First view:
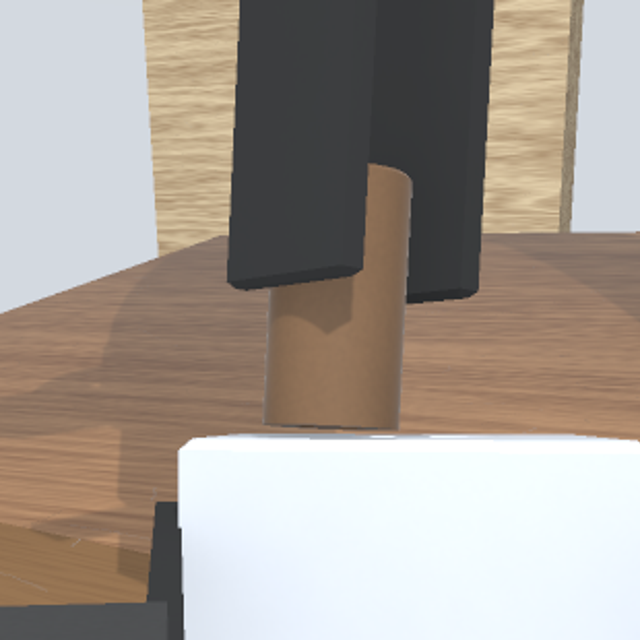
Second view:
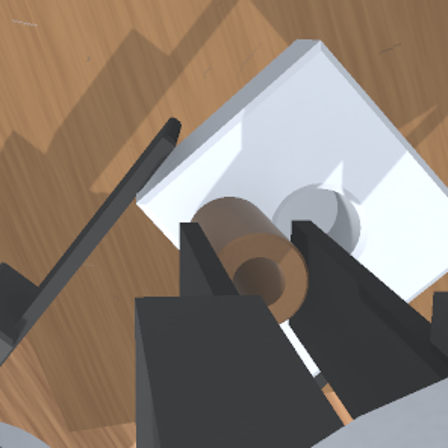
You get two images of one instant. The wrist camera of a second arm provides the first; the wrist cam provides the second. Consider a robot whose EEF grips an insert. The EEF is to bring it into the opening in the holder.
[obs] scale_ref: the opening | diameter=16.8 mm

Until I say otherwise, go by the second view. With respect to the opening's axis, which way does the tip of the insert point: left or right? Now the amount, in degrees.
left, 3°
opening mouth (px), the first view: (422, 436)
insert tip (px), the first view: (330, 427)
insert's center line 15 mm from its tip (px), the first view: (336, 304)
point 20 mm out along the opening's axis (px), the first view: (425, 284)
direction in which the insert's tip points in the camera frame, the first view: [-0.05, 1.00, 0.04]
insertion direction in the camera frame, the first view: [0.00, 1.00, 0.07]
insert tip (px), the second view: (228, 237)
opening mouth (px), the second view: (319, 231)
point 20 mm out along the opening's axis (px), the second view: (344, 258)
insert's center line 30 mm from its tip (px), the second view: (258, 282)
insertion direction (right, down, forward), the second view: [0.06, -0.22, 0.97]
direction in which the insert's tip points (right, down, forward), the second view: [0.00, -0.22, 0.98]
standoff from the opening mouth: 1.3 mm
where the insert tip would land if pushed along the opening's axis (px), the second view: (227, 236)
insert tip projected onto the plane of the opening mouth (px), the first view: (330, 438)
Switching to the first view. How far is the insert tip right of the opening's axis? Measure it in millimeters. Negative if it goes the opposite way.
-11.6
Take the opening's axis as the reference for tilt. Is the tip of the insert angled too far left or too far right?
Too far left
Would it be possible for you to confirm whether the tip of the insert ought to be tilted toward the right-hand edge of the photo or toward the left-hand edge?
It ought to be tilted toward the right-hand edge.
